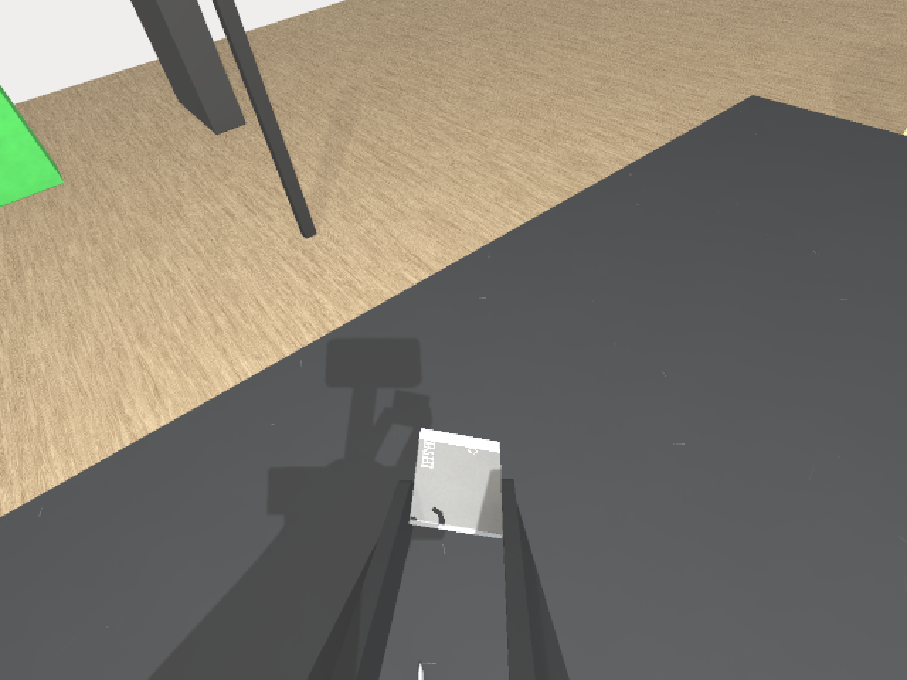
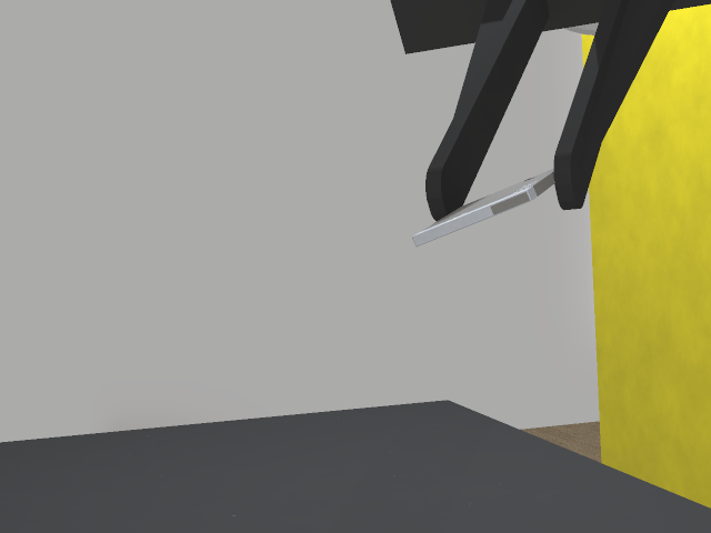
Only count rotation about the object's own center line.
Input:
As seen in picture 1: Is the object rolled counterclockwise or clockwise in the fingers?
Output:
clockwise
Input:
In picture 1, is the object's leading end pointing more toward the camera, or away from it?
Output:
away
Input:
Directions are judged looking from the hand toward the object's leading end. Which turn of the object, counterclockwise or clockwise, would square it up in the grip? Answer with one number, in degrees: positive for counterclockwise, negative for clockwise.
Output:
16
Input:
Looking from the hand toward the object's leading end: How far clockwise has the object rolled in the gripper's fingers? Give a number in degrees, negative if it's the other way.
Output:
16
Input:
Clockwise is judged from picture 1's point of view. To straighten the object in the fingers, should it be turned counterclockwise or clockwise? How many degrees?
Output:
counterclockwise, 16 degrees
